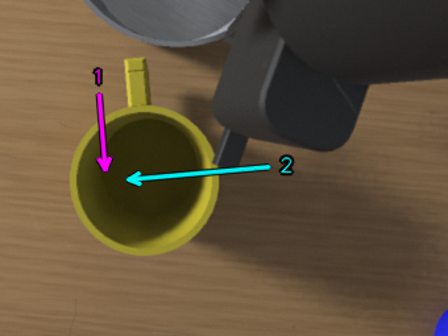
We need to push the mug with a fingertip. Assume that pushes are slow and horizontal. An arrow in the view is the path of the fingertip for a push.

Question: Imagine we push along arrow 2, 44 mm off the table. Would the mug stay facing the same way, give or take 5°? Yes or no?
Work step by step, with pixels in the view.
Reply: The push goes from [268, 167] to [128, 179].
In the view, it goes mostly left.
The center of mass is at [146, 161].
The push's line passes below the center of mass.
Pushing left, below the center of mass, turns it clockwise.
Answer: No
